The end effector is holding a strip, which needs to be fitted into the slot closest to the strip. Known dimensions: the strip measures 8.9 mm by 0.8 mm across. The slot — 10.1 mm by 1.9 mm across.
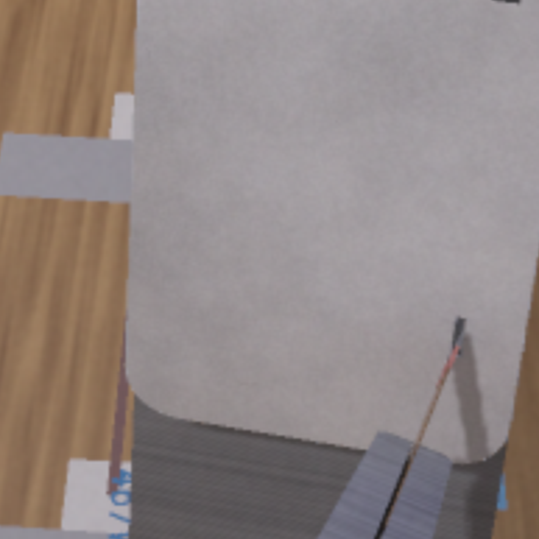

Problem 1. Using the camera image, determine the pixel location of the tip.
(457, 343)
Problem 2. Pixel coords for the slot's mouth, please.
(458, 337)
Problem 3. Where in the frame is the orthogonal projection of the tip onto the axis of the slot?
(457, 341)
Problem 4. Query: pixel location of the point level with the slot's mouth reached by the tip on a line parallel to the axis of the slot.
(458, 338)
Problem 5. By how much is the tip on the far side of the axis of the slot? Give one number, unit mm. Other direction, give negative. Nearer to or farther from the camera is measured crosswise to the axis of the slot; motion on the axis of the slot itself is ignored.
0.3
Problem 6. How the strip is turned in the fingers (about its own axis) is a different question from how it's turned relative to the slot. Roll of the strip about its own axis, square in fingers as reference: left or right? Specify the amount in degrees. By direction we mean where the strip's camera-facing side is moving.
Right, 6.2°
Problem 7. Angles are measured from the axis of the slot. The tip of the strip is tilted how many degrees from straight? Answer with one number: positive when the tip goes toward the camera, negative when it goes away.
+11.2°
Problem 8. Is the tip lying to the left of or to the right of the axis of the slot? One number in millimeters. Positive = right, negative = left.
0.0
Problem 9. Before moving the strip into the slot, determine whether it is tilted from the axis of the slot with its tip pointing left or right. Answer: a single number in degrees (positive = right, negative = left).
10.3
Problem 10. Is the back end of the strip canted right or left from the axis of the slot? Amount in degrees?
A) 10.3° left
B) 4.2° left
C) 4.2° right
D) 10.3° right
A
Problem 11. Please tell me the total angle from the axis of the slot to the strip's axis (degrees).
15.2°
